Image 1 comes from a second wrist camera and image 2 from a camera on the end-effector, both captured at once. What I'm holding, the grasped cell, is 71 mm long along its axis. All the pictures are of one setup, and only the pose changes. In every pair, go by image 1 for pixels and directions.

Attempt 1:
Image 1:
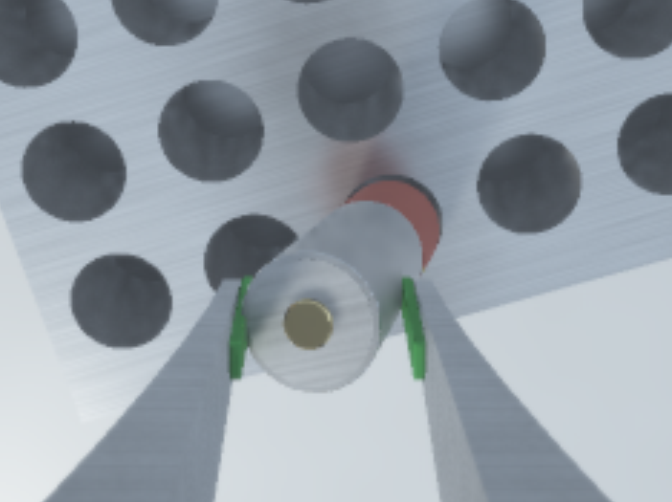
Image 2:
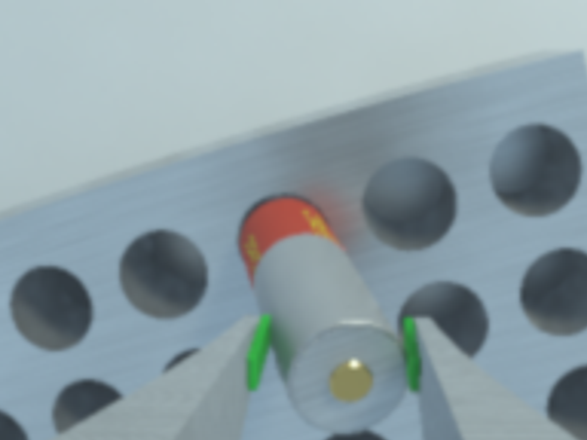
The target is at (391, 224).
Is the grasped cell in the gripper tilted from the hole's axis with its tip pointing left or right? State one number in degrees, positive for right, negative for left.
11
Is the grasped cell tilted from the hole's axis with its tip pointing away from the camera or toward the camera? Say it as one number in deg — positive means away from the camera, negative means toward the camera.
10
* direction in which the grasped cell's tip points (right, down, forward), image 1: [0.23, -0.06, 0.97]

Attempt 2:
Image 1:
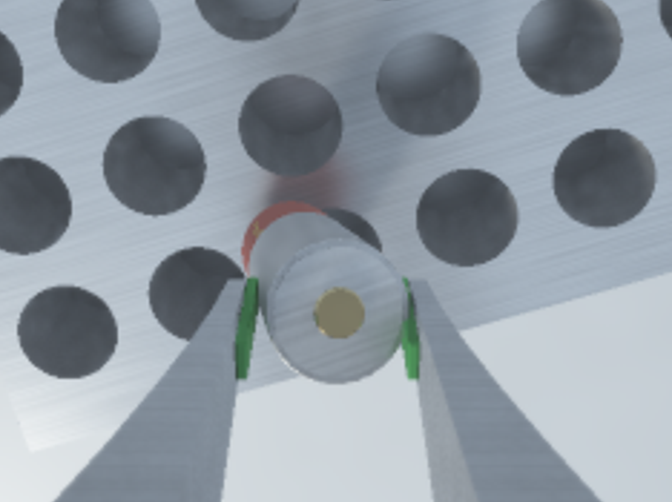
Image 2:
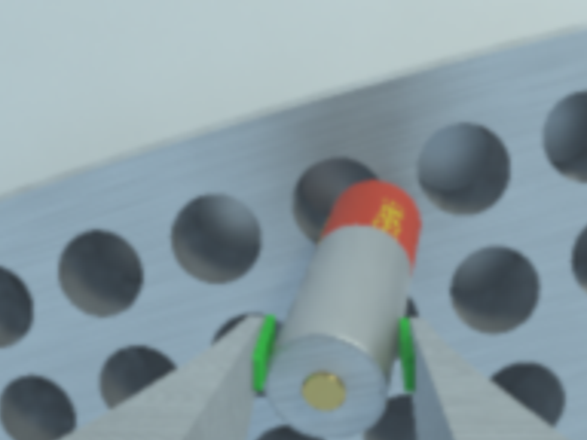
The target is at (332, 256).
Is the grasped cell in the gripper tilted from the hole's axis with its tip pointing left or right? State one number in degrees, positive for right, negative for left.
-7
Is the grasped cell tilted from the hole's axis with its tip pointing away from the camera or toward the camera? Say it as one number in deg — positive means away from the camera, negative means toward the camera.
13
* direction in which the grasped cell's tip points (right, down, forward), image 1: [-0.13, 0.03, 0.99]

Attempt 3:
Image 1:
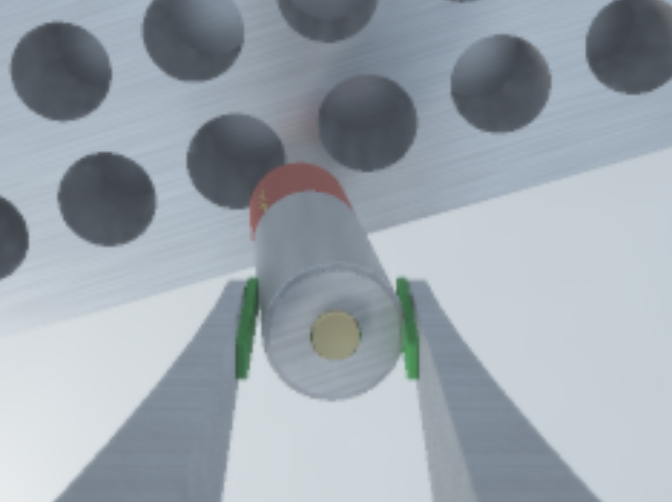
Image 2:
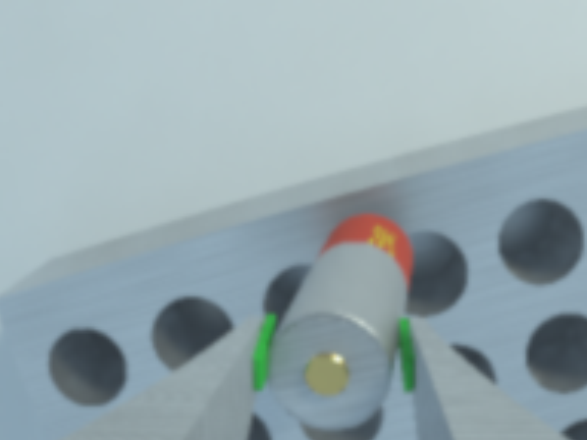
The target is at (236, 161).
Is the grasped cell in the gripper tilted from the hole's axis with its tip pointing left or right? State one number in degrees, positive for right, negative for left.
-5
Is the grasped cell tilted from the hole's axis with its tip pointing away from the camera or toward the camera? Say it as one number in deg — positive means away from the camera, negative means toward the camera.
5
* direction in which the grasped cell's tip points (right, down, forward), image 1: [-0.10, -0.14, 0.99]

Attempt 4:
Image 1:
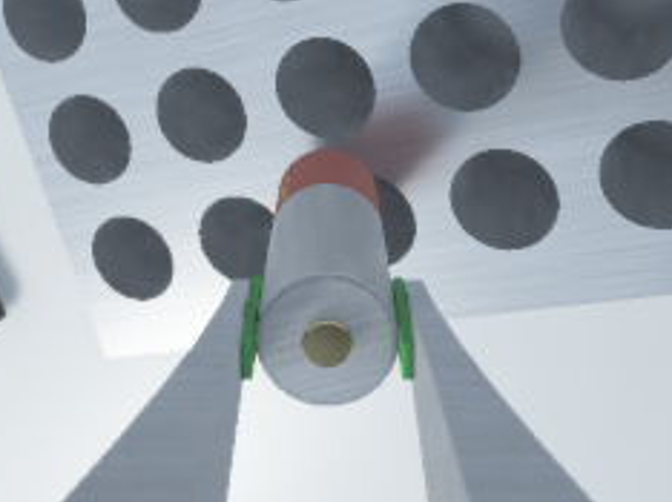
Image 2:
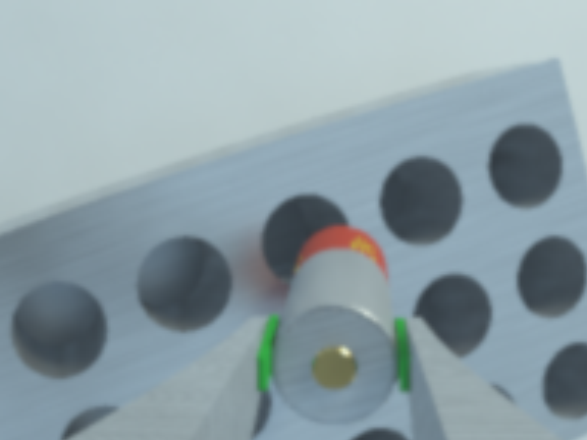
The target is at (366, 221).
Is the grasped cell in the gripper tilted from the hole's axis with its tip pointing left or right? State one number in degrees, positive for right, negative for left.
-19
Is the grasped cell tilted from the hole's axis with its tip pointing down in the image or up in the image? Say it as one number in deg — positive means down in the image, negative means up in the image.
6
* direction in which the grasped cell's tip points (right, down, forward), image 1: [0.00, -0.20, 0.98]

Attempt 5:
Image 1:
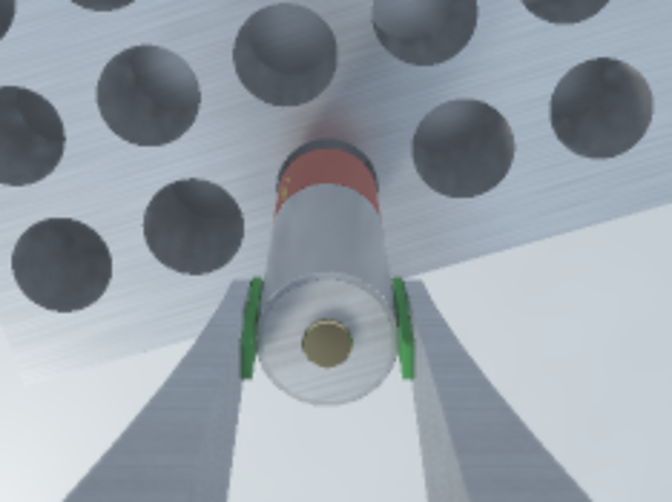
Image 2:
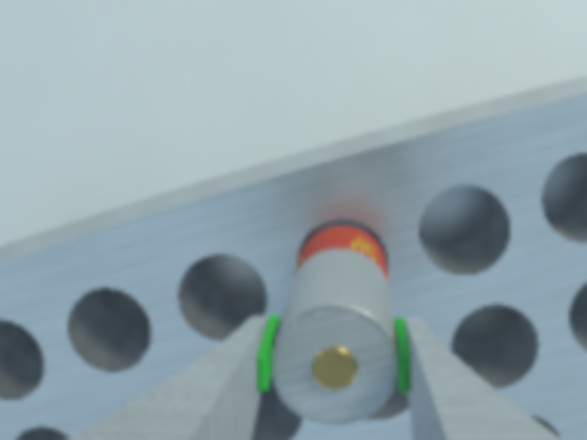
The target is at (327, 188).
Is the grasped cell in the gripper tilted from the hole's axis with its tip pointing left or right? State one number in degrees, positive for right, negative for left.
0
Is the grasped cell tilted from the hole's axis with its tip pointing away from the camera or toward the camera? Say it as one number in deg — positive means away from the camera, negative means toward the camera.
0
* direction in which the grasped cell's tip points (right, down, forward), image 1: [0.00, -0.20, 0.98]
